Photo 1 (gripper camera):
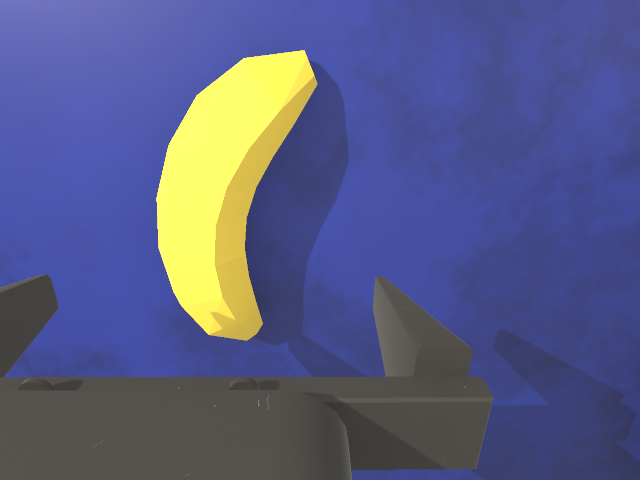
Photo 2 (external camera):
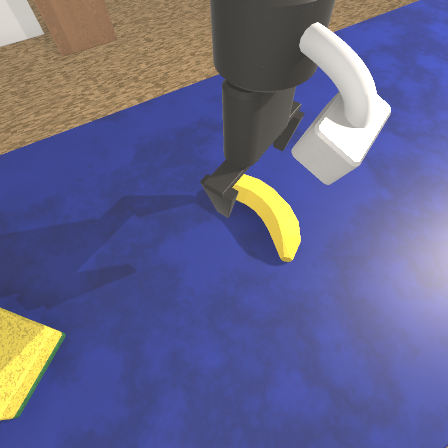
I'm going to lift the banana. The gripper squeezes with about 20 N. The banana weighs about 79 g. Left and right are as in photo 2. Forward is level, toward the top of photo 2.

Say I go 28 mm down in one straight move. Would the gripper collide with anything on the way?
No.
